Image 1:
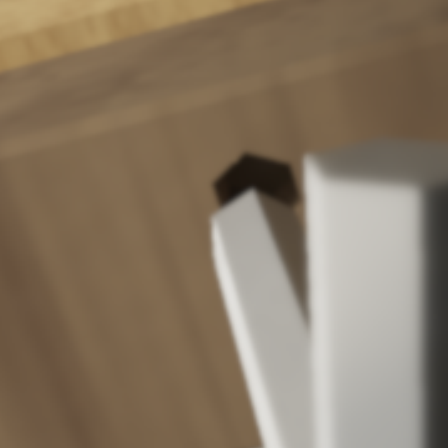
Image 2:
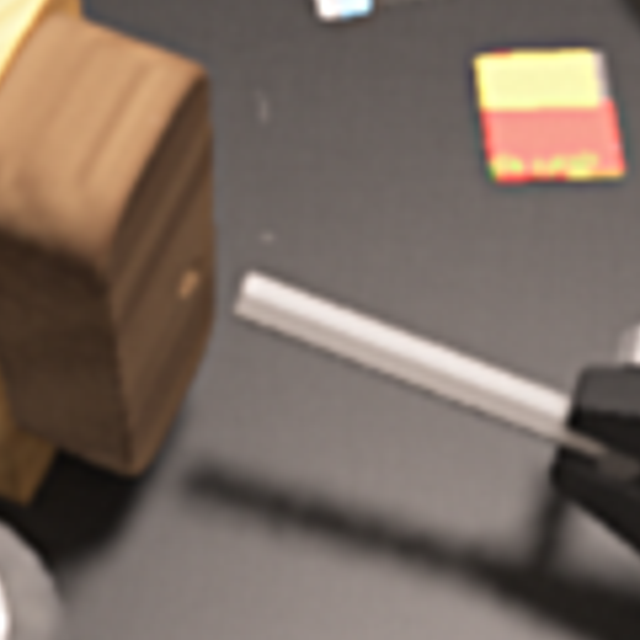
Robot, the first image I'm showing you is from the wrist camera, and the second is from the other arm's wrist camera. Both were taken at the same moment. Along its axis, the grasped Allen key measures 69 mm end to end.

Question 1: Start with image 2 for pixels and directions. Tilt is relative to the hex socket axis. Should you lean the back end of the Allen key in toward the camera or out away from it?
toward
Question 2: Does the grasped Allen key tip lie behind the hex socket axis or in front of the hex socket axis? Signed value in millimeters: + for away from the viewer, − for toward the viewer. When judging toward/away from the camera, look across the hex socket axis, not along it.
-0.1
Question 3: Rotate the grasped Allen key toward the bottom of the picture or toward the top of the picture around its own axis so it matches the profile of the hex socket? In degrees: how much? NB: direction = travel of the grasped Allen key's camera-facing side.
14 degrees down
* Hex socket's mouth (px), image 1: [257, 195]
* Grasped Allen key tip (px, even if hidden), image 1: [255, 234]
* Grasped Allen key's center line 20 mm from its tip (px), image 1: [285, 317]
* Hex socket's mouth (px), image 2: [191, 275]
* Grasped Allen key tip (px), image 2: [239, 294]
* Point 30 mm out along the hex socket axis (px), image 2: [365, 344]
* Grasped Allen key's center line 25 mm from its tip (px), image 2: [386, 352]
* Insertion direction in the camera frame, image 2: [-0.91, -0.37, 0.18]
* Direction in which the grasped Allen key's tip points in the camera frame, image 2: [-0.93, -0.37, 0.01]
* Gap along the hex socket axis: 8.4 mm
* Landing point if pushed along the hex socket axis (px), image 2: [191, 275]
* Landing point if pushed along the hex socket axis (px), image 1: [257, 195]
